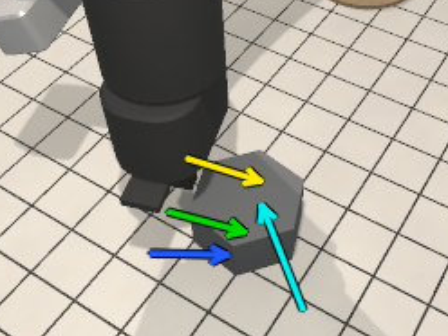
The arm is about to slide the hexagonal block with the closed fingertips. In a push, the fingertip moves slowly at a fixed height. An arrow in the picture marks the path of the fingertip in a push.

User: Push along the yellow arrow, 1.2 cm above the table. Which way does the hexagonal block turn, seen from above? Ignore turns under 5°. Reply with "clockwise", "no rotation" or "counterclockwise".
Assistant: clockwise
